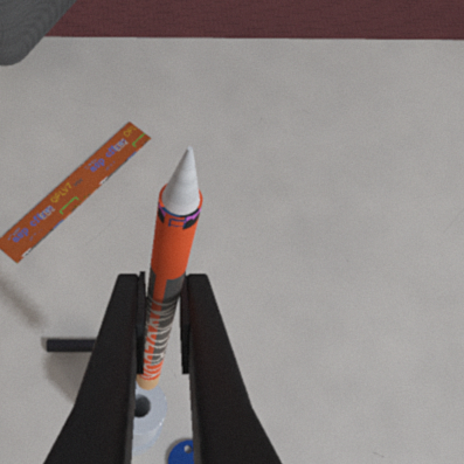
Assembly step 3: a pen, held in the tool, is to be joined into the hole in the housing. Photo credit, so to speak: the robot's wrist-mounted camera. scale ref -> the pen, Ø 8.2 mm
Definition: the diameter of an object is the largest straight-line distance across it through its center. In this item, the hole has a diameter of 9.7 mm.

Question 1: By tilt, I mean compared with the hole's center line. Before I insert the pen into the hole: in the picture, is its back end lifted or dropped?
Lifted
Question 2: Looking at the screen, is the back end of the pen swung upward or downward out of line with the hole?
upward
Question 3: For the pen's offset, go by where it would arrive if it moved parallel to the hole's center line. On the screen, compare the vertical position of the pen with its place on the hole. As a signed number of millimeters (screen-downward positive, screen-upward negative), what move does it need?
+3.9 mm
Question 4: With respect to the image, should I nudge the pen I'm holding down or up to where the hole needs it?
down
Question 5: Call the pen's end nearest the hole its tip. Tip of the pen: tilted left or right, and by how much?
Right by 2°
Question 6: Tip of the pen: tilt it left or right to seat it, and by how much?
Left by 2°
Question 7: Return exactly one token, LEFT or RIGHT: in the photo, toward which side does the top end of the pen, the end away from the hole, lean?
LEFT
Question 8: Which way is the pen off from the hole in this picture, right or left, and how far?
Right, 1.2 mm
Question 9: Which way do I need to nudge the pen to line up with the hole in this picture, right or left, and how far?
Left, 1.2 mm
